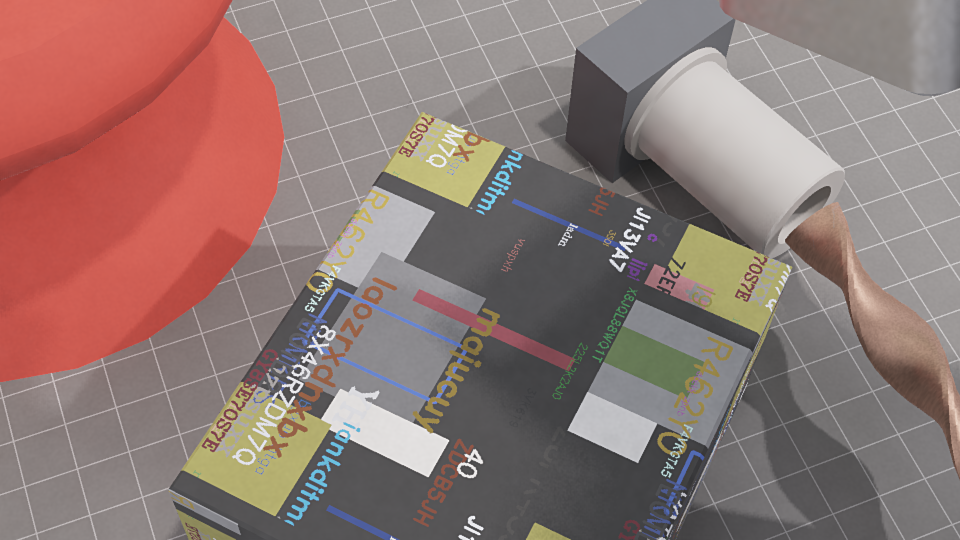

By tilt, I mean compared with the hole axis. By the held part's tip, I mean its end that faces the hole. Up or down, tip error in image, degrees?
Up 12.1°
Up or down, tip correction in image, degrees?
Down 12.1°
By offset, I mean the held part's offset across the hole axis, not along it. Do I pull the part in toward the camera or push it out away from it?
Push it out away from the camera, 5.5 mm.
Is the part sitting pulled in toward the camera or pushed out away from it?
Pulled in toward the camera, 5.5 mm.
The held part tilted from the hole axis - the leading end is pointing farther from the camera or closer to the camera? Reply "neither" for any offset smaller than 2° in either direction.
farther
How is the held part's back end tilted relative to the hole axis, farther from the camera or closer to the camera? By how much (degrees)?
8.2° closer
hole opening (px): [804, 215]
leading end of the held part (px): [811, 222]
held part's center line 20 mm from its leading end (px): [873, 307]
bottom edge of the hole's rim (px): [779, 243]
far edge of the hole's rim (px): [811, 221]
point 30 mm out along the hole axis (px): [928, 321]
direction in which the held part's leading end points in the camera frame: [-0.44, -0.77, 0.46]
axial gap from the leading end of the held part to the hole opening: 3.3 mm
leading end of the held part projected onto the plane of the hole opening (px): [798, 210]
